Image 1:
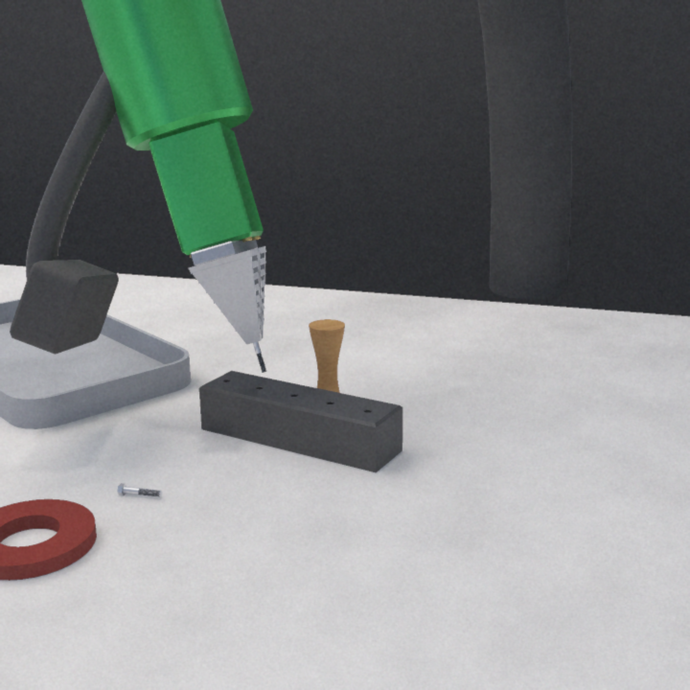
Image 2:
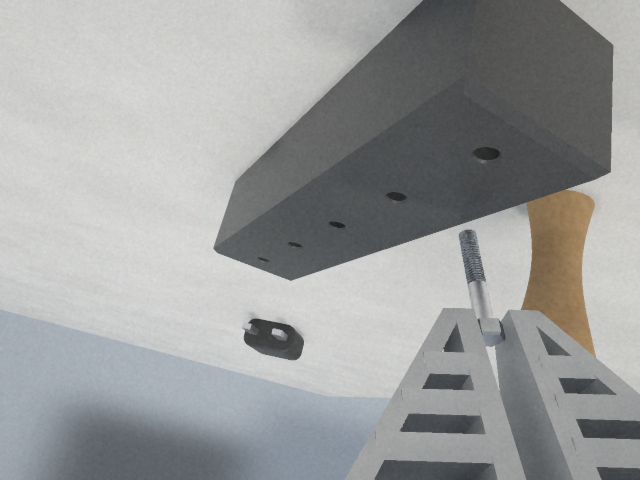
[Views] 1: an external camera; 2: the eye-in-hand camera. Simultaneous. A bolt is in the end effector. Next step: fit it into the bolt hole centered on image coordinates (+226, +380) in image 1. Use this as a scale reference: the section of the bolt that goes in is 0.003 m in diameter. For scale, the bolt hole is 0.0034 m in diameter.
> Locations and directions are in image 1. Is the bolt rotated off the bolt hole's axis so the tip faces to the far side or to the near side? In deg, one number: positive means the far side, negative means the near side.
-13

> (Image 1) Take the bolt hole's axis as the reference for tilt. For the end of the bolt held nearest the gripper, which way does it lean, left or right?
left

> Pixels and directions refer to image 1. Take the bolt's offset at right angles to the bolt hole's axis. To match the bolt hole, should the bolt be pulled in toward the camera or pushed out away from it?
Pulled in
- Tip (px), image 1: (264, 372)
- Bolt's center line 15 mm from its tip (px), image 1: (255, 343)
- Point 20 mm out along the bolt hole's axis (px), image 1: (224, 343)
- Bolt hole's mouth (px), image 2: (486, 155)
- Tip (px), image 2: (467, 234)
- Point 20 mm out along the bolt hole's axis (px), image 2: (469, 293)
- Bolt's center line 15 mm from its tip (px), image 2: (482, 312)
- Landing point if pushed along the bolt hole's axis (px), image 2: (469, 216)
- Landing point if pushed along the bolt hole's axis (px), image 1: (264, 378)

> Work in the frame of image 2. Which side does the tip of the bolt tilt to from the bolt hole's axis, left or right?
Left

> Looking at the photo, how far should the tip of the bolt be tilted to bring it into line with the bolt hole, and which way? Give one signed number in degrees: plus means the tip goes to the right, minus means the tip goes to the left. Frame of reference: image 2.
14°

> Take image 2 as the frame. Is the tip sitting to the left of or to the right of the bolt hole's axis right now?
Left

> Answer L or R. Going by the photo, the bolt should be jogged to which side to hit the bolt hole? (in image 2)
R
